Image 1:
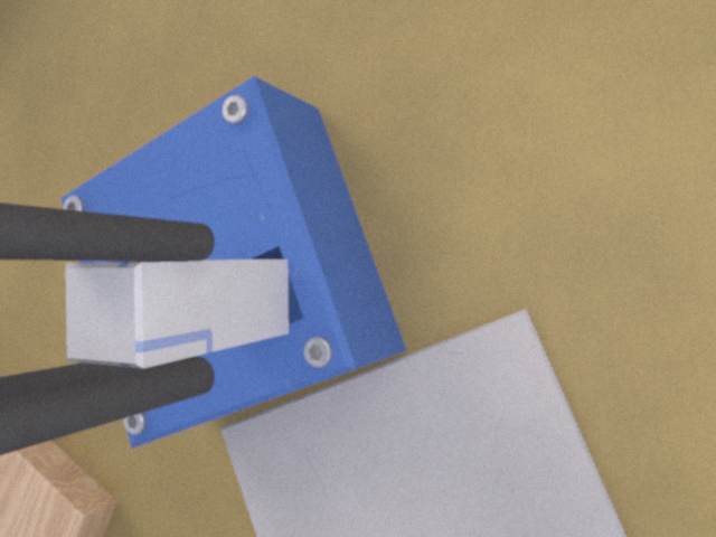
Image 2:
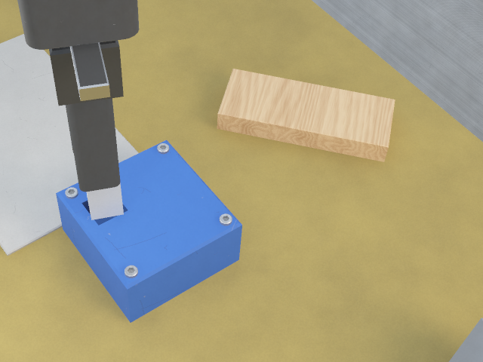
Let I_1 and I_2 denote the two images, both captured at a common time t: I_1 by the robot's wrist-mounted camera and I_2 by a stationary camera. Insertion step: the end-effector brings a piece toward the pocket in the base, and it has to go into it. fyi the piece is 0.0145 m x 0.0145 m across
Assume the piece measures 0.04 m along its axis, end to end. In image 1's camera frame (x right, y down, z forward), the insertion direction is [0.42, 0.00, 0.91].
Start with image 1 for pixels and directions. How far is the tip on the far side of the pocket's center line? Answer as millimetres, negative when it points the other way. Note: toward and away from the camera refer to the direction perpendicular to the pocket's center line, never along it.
0.3

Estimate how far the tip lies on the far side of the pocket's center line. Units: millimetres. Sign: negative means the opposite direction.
0.3

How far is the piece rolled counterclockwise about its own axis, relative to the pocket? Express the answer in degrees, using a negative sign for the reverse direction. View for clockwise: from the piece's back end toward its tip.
-22

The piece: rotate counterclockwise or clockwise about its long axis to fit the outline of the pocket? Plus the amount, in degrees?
Counterclockwise, 22 degrees

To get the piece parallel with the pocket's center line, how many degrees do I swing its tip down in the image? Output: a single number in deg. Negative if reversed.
1

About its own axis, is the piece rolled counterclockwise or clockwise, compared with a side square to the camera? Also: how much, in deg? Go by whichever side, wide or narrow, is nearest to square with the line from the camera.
Clockwise, 7 degrees

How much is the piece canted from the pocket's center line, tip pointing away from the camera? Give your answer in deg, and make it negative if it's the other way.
0
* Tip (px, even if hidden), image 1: (258, 295)
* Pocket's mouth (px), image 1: (260, 295)
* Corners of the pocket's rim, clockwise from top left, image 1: (220, 273), (279, 245), (303, 318), (243, 342)
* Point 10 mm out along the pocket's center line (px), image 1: (231, 297)
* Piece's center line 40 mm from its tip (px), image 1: (101, 313)
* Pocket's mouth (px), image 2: (104, 206)
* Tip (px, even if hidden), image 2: (105, 206)
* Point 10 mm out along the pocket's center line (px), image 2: (103, 193)
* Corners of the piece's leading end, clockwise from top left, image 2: (89, 197), (117, 192), (121, 214), (93, 219)
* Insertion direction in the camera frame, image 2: [-0.06, 0.64, 0.77]
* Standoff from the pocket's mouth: 0.3 mm
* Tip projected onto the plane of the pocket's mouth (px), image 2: (105, 206)
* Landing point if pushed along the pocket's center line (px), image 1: (259, 295)
